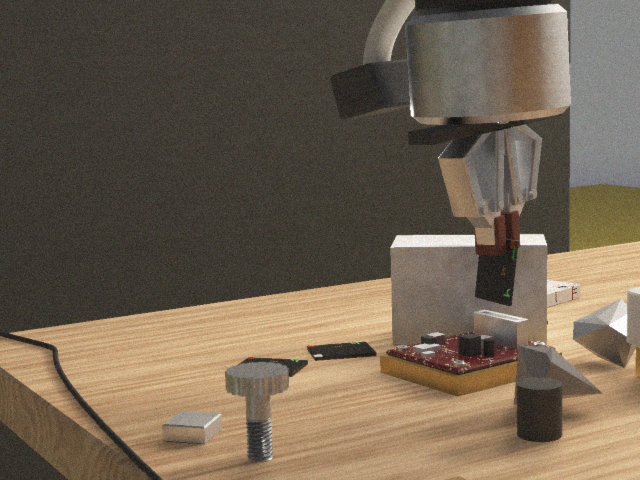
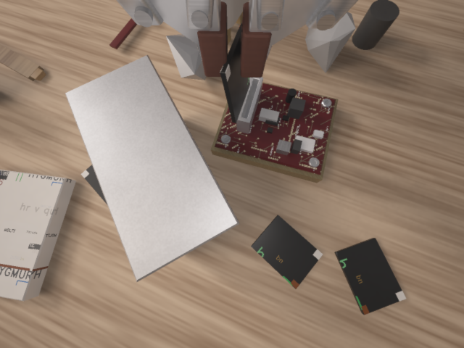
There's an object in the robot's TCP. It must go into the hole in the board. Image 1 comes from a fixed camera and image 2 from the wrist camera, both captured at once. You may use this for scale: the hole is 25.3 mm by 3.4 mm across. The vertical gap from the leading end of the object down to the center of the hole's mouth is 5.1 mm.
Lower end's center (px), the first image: [492, 301]
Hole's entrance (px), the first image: [500, 315]
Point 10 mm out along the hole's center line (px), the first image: [500, 294]
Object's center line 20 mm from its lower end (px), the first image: [497, 261]
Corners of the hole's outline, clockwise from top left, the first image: [479, 311], [484, 310], [522, 318], [517, 319]
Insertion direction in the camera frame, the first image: [0.03, 0.99, 0.16]
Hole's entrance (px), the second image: [250, 97]
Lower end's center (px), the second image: [241, 103]
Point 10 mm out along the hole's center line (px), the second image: [251, 85]
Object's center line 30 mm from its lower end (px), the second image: [234, 51]
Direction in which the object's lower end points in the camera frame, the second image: [0.14, 0.31, 0.94]
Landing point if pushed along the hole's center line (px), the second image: [241, 108]
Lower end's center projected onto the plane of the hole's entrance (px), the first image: [492, 311]
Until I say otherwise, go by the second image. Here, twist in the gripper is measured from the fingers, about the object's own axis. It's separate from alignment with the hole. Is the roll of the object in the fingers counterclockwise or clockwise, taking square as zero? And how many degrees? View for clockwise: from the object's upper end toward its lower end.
Clockwise, 17°
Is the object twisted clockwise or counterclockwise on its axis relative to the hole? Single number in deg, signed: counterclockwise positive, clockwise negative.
-1
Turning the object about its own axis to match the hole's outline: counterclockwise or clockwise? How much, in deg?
Counterclockwise, 1°
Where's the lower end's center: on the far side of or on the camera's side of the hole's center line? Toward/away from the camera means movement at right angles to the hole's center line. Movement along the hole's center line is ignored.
Camera's side
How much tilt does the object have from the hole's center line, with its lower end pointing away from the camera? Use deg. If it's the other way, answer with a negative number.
-4
